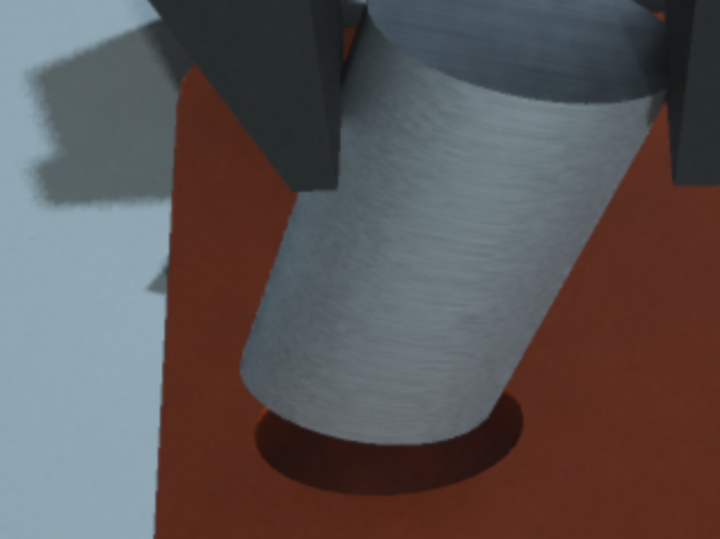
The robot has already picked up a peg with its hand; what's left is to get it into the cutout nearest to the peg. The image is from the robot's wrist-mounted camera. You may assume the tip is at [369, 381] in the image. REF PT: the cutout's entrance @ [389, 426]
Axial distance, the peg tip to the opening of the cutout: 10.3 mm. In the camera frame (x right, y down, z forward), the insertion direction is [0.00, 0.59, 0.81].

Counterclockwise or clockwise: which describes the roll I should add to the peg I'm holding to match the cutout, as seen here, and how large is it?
Counterclockwise, 3°.
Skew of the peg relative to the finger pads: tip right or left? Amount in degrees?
left, 16°
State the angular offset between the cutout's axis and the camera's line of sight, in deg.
28°
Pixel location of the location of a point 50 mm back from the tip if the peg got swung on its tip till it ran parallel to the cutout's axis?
[333, 98]
